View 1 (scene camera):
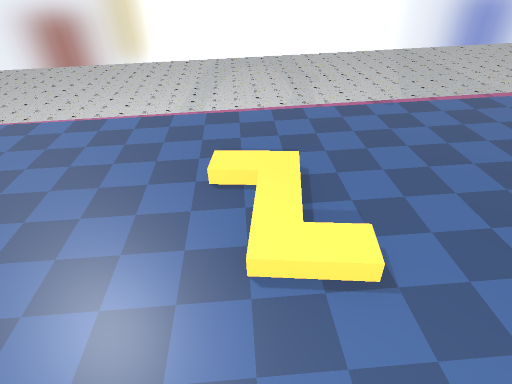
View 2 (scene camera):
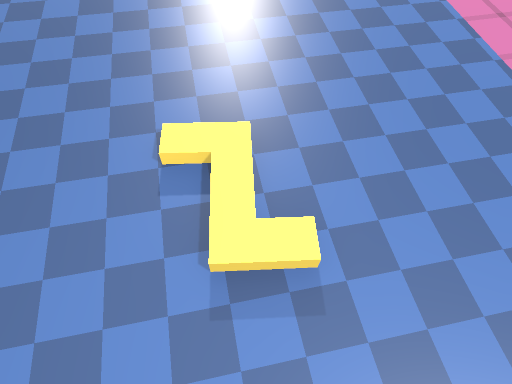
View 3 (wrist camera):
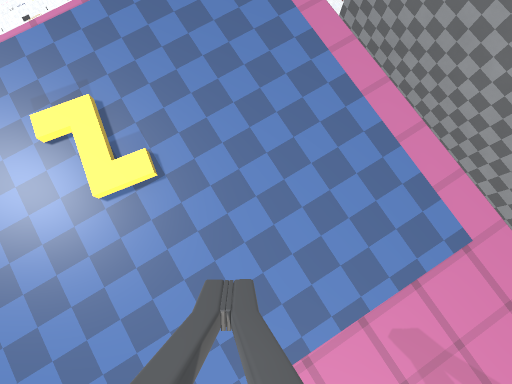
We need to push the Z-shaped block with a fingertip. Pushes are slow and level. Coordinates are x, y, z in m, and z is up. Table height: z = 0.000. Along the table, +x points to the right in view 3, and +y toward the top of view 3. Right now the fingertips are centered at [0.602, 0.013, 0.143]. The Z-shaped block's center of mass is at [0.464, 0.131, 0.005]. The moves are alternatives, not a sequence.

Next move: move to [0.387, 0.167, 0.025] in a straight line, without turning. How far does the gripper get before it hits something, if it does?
All the way

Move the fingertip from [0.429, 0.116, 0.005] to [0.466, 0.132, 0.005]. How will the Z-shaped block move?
It slides along with almost no turn.

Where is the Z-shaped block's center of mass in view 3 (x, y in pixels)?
[93, 145]

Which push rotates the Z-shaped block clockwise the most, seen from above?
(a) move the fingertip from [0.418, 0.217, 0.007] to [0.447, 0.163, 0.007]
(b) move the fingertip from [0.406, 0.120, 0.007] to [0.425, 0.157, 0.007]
(b)

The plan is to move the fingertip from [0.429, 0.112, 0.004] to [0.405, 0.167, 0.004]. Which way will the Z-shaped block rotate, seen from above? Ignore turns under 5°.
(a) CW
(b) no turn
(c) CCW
a

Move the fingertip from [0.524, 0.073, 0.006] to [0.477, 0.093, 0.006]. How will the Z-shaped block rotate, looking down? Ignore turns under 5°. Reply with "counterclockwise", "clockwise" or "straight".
clockwise
